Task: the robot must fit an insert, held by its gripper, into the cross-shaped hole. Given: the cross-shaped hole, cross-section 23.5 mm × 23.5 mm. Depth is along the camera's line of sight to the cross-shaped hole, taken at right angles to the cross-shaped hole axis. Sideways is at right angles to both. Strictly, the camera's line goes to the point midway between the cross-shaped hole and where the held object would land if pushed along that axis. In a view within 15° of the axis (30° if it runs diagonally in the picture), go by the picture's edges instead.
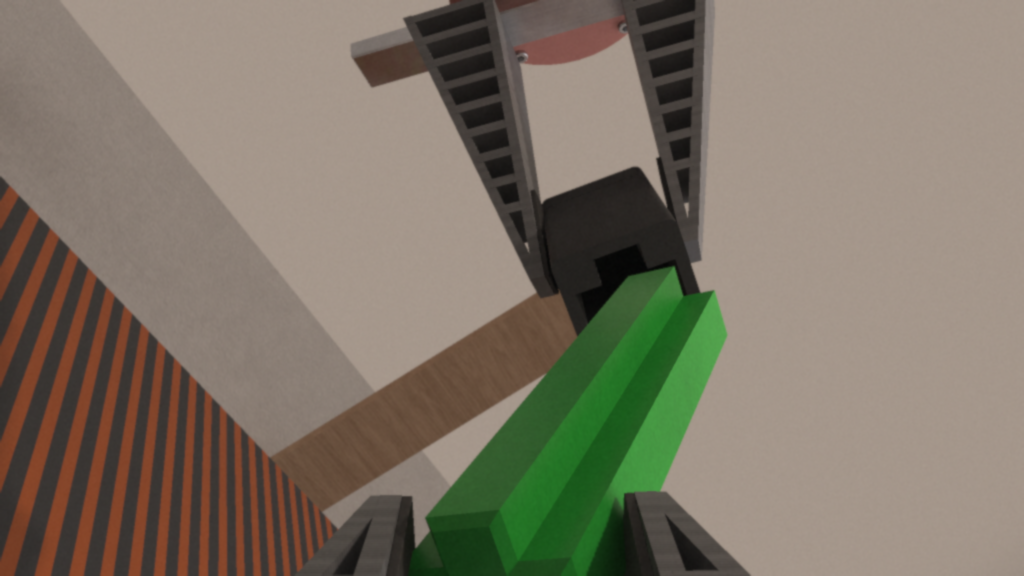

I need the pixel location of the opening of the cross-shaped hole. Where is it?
[632, 298]

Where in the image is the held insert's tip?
[667, 321]

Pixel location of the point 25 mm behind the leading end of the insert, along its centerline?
[638, 369]

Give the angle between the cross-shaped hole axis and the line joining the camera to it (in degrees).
22

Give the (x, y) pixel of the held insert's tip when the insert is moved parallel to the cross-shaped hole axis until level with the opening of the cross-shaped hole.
[652, 287]

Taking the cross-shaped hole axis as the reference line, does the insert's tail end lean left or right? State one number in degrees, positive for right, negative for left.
-20

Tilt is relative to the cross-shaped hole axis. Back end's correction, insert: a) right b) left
a

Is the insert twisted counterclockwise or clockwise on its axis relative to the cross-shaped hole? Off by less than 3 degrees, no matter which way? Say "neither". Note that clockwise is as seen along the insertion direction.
neither

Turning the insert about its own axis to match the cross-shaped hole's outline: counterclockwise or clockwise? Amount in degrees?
1 degree counterclockwise

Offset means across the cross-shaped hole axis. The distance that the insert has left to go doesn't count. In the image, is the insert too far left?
No

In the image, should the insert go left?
Yes

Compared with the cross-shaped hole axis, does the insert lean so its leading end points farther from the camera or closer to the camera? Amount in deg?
10 degrees farther

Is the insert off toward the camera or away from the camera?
toward the camera

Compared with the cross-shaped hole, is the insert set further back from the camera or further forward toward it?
Further forward

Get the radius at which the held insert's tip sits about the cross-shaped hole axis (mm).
5.1
